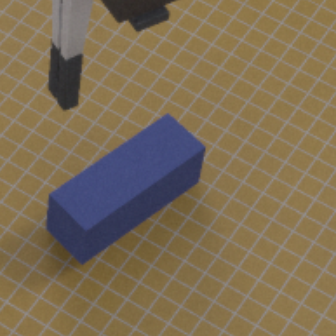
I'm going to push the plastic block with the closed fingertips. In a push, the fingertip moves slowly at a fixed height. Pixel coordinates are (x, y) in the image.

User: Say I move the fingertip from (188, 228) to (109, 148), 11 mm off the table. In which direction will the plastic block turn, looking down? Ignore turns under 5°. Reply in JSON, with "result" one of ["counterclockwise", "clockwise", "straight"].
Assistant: {"result": "counterclockwise"}
